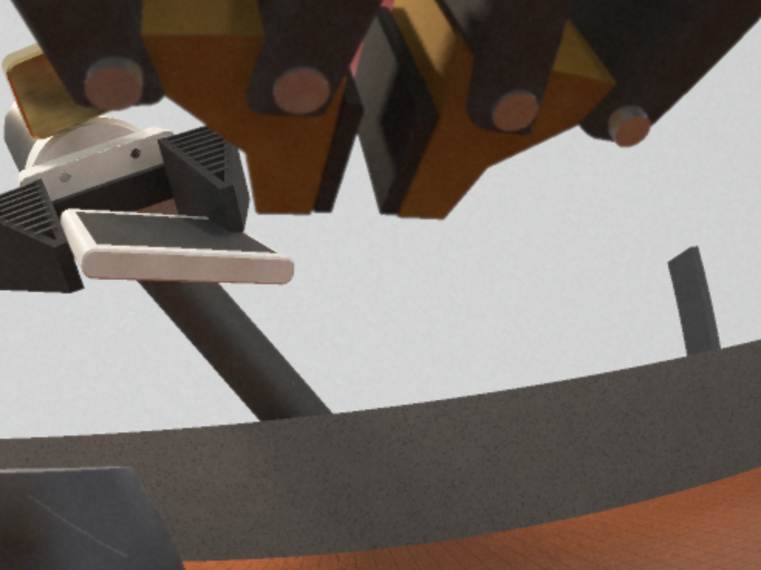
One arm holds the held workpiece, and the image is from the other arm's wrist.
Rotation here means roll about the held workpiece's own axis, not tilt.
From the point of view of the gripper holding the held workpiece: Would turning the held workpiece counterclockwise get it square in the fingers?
No
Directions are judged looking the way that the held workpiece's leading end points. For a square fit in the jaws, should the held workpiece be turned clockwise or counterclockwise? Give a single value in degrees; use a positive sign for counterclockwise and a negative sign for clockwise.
-23
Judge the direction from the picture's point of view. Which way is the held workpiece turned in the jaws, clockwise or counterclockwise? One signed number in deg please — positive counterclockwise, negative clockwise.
-23
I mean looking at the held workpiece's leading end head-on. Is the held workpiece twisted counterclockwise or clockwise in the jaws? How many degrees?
Clockwise, 23°
